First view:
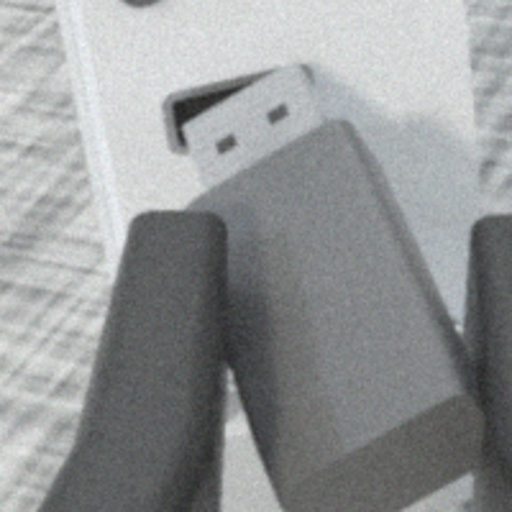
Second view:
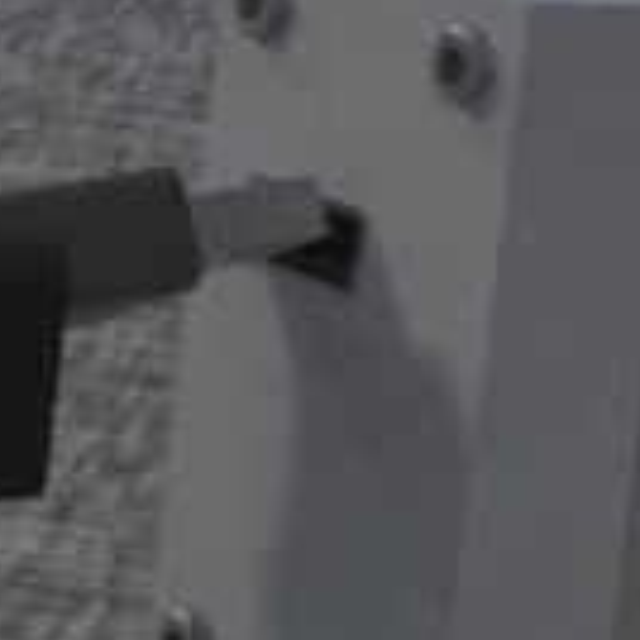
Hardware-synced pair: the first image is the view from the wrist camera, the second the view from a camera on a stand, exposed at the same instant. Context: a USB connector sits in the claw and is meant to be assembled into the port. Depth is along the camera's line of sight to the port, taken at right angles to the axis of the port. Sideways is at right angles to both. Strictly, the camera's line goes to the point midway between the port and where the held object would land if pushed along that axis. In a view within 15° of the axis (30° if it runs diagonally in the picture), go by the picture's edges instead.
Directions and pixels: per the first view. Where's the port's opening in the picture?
(240, 109)

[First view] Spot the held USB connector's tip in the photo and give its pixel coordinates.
(249, 107)

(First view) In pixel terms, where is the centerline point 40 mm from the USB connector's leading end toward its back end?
(371, 420)

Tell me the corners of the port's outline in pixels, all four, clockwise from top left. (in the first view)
(170, 101), (303, 70), (309, 117), (178, 148)

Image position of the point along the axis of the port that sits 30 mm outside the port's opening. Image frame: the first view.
(326, 286)

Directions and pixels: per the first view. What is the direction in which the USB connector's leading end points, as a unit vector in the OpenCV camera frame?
[-0.24, -0.59, 0.77]

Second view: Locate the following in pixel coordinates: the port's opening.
(301, 238)

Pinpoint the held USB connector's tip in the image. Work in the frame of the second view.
(280, 220)

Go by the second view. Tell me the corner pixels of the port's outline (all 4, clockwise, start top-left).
(254, 184), (358, 221), (349, 292), (245, 254)

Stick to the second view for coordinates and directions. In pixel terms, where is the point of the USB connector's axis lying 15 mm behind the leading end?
(98, 251)

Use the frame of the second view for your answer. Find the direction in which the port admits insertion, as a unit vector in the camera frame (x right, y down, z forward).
[0.74, -0.01, 0.67]

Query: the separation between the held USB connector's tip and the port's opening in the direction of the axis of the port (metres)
0.0024 m

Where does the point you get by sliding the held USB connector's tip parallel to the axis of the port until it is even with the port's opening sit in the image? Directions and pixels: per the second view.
(307, 219)

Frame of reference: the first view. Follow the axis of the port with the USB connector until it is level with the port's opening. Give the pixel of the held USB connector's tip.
(243, 95)

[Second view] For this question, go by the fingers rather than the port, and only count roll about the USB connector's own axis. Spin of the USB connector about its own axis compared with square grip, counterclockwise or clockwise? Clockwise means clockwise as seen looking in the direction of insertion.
counterclockwise

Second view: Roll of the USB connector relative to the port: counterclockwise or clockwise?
counterclockwise

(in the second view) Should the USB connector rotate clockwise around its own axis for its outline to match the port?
yes

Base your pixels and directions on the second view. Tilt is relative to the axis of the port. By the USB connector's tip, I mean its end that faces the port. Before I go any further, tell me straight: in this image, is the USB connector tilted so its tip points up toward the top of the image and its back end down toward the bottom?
Yes

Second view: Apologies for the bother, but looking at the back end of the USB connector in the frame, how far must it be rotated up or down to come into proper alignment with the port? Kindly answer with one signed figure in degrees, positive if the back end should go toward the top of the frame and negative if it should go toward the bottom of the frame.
+8°

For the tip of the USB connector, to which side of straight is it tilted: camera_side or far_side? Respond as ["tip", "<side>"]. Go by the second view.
["tip", "camera_side"]

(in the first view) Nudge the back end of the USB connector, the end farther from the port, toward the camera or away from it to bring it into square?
Toward the camera

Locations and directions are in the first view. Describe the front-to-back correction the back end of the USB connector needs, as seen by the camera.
Leaning toward the camera
